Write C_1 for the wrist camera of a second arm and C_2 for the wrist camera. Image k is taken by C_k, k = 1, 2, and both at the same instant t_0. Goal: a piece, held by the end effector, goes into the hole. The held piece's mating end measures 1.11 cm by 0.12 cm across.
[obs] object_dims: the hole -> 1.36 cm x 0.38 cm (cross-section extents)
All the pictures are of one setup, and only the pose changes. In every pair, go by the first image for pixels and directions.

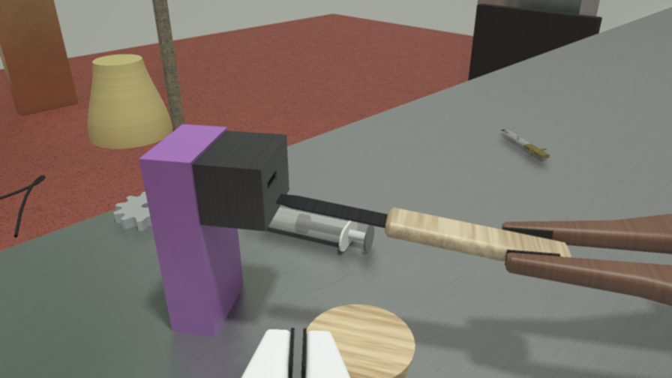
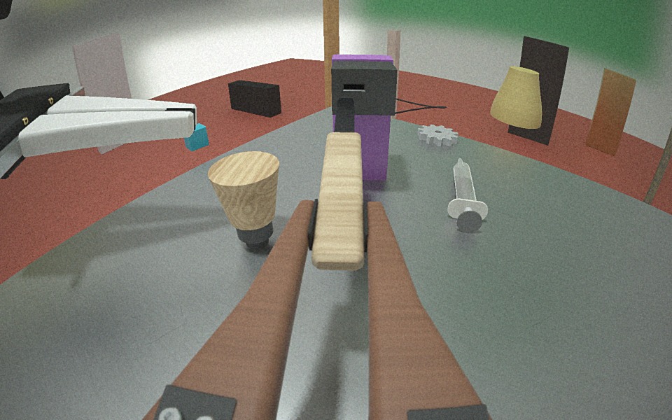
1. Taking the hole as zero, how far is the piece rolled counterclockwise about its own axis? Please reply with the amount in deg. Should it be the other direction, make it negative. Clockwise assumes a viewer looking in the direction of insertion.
0
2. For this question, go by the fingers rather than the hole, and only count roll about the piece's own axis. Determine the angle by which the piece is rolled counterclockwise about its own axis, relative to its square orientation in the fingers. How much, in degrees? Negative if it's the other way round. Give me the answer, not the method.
0
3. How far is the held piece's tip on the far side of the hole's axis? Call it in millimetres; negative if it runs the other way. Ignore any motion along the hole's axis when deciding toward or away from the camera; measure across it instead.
-1.6
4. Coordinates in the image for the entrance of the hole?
(272, 180)
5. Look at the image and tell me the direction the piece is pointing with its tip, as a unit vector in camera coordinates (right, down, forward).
[-0.97, -0.20, 0.11]
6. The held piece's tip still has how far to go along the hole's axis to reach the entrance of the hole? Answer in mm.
4.2 mm

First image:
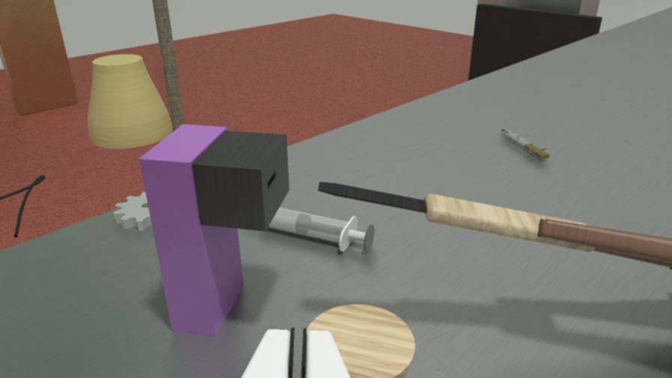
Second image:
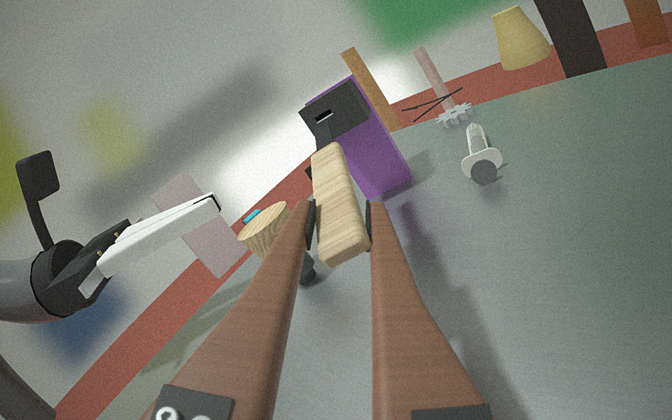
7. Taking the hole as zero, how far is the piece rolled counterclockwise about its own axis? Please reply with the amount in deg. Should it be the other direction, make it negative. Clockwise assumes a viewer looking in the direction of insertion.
-1
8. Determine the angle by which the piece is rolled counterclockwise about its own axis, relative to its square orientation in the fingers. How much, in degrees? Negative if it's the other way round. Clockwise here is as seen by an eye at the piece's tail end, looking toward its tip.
31
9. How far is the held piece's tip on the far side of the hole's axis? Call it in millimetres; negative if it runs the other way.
1.9
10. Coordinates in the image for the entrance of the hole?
(272, 180)
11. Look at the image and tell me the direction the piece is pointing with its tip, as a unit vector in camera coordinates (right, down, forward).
[-0.98, -0.19, -0.04]
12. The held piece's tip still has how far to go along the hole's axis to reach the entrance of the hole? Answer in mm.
22.6 mm

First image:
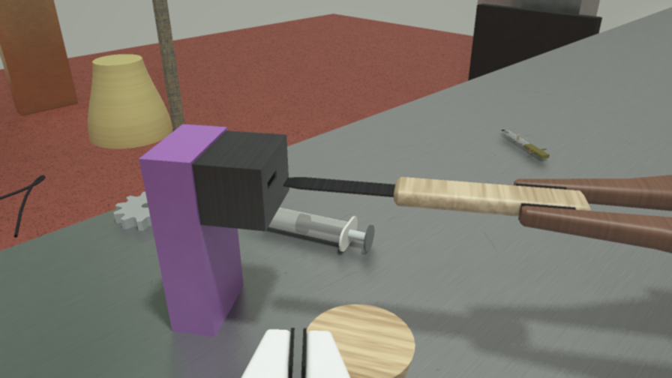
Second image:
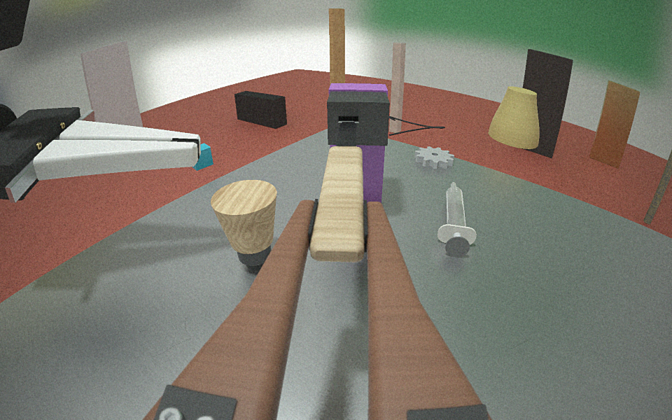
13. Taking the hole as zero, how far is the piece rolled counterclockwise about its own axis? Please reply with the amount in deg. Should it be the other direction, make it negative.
0
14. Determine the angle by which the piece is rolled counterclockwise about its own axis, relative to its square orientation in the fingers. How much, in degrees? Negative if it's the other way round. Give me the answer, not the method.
0
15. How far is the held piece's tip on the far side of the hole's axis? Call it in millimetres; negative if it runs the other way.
0.0
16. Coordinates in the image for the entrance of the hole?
(272, 180)
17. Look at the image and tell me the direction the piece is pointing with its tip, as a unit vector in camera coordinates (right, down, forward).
[-0.98, -0.08, 0.17]
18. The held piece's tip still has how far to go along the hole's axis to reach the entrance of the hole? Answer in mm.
6.5 mm

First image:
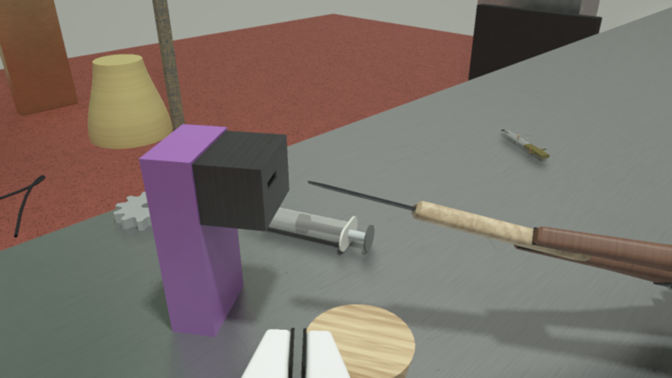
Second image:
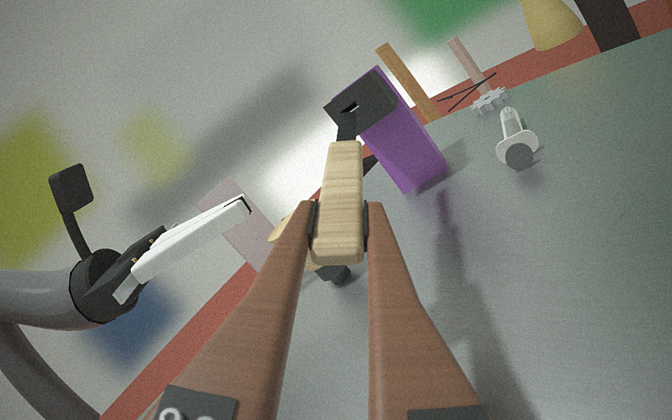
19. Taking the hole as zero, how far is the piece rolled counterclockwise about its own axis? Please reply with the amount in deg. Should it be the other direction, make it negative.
-34
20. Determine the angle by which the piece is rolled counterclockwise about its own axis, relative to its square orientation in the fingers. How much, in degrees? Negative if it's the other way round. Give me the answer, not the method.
6
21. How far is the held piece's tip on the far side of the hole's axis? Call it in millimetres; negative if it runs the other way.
3.0
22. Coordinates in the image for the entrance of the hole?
(272, 180)
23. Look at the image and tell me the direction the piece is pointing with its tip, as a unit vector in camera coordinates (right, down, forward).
[-0.97, -0.25, 0.03]
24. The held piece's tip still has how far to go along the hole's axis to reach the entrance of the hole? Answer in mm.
17.1 mm

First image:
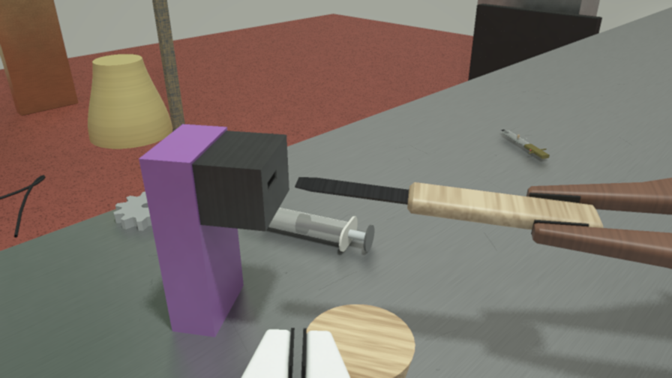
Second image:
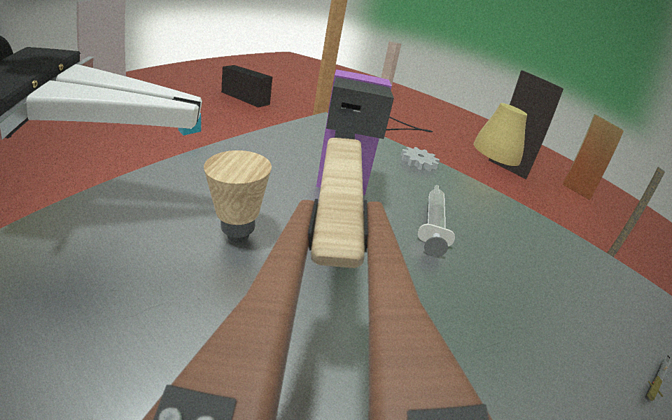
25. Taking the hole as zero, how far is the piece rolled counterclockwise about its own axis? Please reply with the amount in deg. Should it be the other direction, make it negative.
5
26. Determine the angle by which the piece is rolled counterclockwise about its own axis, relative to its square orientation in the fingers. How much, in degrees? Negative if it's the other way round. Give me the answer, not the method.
-5
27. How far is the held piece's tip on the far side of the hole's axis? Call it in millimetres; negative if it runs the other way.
-3.9
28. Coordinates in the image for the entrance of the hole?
(272, 180)
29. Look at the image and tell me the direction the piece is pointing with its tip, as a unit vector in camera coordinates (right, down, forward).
[-0.98, -0.13, 0.12]
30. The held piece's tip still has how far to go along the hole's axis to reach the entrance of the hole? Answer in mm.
13.1 mm

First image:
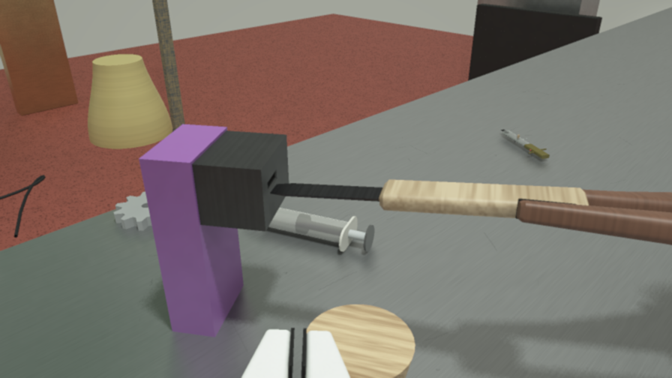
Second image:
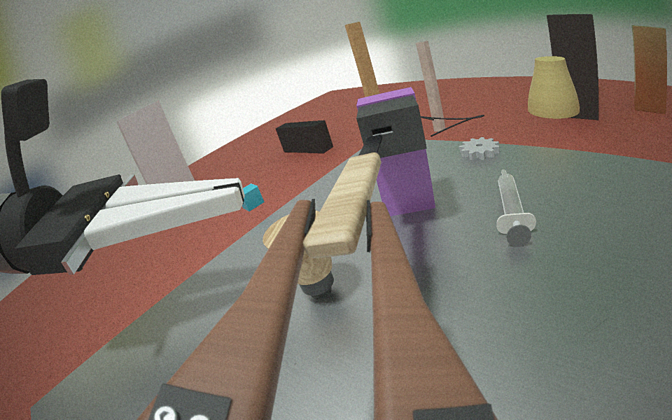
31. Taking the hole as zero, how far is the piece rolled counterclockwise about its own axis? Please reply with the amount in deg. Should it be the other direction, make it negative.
2
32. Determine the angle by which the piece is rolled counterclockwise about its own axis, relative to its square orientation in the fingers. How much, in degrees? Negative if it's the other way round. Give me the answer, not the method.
17
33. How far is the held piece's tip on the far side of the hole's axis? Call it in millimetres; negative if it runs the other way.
-3.5
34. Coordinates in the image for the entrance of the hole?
(272, 180)
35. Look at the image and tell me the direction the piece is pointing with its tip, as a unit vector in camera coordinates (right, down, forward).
[-0.96, -0.05, 0.28]
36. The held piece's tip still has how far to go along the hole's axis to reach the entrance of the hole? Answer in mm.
1.9 mm
